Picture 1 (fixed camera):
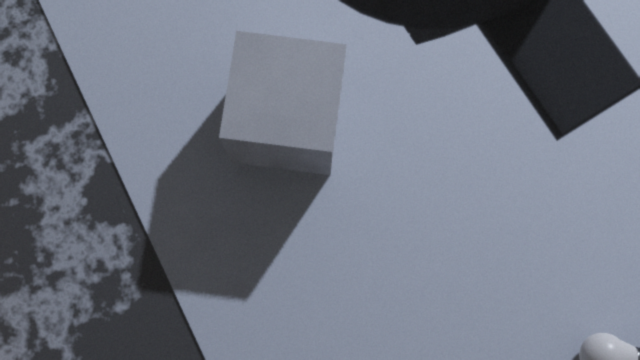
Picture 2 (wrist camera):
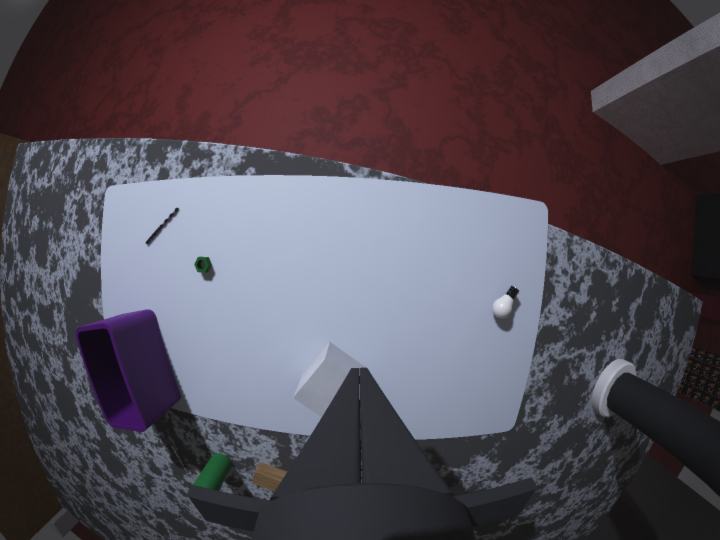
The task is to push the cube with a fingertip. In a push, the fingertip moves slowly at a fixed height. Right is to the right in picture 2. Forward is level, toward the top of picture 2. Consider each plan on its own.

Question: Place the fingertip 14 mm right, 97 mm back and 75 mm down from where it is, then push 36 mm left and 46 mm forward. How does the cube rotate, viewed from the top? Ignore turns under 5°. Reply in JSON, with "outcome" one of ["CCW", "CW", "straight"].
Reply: {"outcome": "straight"}

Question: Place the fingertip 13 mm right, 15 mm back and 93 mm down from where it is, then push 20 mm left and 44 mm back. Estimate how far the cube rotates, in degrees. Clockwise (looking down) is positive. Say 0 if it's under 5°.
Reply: 49

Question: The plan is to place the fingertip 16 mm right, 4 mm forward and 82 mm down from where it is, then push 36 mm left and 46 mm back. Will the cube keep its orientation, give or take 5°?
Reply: Yes

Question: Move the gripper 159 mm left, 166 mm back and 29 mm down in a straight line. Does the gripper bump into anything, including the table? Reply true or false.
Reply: false

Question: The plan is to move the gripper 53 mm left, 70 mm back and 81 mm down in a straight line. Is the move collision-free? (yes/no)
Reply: no

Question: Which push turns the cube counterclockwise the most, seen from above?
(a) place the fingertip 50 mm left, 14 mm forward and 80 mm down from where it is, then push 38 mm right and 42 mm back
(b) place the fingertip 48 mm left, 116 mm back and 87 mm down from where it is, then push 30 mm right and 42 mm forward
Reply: (b)

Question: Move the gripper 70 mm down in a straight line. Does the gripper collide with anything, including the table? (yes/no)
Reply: no
